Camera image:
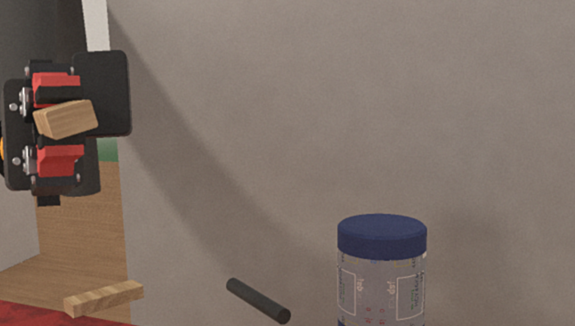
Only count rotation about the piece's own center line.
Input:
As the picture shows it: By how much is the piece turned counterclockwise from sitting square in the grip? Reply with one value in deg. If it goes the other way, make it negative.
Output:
16
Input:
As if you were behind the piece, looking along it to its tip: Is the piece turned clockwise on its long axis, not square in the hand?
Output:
yes
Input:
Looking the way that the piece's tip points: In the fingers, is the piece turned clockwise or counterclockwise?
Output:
clockwise
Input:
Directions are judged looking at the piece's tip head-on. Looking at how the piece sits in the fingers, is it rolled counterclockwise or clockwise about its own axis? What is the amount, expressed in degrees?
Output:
16 degrees counterclockwise
